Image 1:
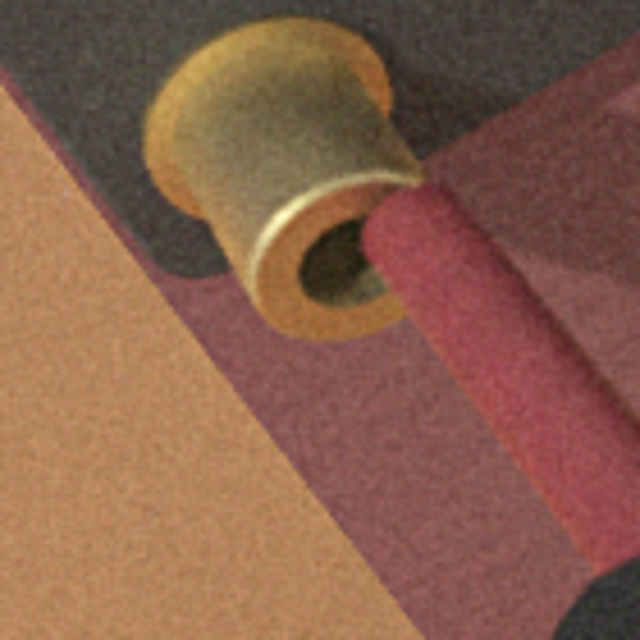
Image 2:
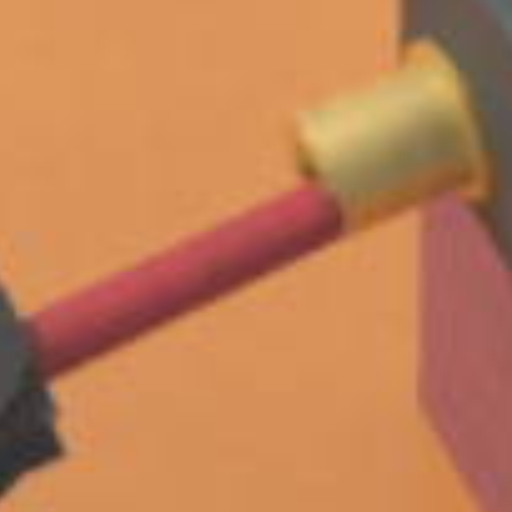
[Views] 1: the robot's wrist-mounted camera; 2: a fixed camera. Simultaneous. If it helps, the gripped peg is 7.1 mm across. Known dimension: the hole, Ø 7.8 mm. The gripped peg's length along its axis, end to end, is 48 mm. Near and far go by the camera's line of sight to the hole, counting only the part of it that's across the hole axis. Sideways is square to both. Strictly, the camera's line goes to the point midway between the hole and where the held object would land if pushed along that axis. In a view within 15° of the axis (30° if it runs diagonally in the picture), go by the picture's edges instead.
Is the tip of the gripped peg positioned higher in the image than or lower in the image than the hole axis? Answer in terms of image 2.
Lower
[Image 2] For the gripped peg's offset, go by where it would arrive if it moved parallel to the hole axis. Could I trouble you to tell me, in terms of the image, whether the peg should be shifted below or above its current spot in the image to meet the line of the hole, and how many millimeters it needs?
Above, 3.4 mm
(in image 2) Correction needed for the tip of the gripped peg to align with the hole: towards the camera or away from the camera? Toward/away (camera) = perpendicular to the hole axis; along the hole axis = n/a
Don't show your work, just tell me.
Away
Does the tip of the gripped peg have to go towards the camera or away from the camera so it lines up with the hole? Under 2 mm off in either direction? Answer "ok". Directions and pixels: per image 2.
Away
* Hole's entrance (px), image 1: (354, 262)
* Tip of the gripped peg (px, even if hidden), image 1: (411, 223)
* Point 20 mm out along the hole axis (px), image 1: (491, 480)
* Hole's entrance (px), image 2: (311, 180)
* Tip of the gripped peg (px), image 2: (327, 208)
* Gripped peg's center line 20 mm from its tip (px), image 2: (153, 293)
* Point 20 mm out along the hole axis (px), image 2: (136, 256)
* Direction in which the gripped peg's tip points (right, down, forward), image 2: [0.87, -0.38, 0.31]
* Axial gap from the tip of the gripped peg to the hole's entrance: 0.3 mm
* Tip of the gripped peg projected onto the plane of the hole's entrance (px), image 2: (329, 207)
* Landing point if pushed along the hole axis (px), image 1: (409, 221)
